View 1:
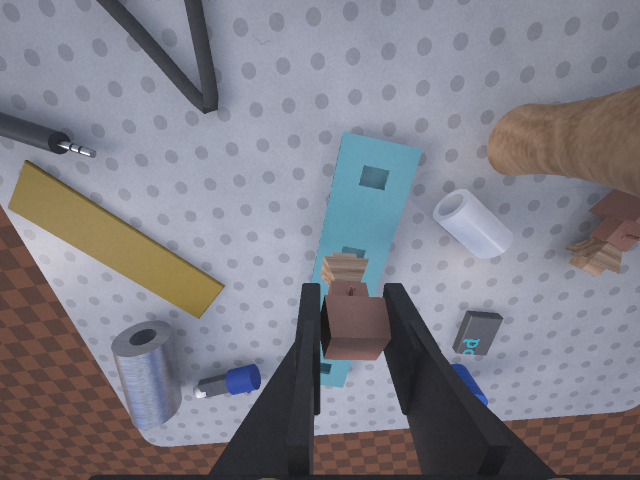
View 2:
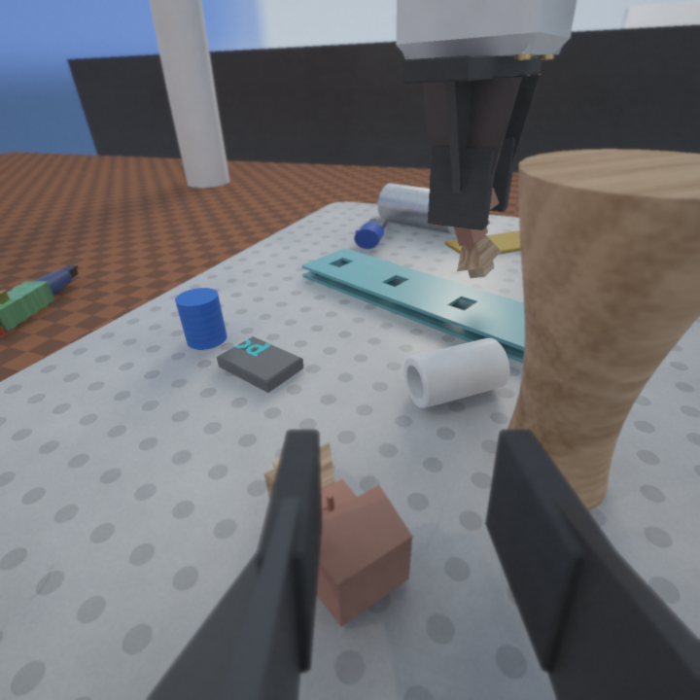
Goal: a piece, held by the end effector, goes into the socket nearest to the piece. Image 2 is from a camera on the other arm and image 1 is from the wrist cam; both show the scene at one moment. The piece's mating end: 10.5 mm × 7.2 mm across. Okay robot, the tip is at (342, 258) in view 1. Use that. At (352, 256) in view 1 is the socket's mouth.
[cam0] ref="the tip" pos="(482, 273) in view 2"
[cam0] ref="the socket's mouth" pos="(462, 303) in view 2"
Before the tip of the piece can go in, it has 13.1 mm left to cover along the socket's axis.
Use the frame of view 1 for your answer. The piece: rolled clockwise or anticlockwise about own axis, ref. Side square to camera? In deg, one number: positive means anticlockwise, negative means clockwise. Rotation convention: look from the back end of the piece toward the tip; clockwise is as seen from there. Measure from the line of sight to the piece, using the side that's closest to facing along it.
-16

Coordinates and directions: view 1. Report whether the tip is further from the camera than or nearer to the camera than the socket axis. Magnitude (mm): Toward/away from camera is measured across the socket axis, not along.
7 mm nearer

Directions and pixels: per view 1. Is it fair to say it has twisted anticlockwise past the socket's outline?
Yes

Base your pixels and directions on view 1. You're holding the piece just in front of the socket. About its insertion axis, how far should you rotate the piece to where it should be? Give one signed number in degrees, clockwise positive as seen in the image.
+5°

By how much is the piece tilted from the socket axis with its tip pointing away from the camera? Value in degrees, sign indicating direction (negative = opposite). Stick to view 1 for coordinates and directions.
-21

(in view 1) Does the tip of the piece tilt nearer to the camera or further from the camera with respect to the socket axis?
nearer

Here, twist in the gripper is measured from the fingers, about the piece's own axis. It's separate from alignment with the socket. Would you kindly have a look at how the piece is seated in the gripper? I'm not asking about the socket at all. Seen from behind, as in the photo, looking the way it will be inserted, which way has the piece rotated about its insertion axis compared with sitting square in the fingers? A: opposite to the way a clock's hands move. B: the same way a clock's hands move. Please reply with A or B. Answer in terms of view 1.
B

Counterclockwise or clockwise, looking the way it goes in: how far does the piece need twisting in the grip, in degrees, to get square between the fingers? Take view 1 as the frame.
counterclockwise, 7 degrees
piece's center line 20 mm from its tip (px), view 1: (347, 296)
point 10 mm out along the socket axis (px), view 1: (355, 265)
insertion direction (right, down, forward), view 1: [0.00, -0.36, 0.93]
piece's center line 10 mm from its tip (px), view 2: (477, 252)
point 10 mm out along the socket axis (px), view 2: (465, 282)
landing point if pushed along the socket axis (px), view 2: (478, 299)
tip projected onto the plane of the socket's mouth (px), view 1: (340, 246)
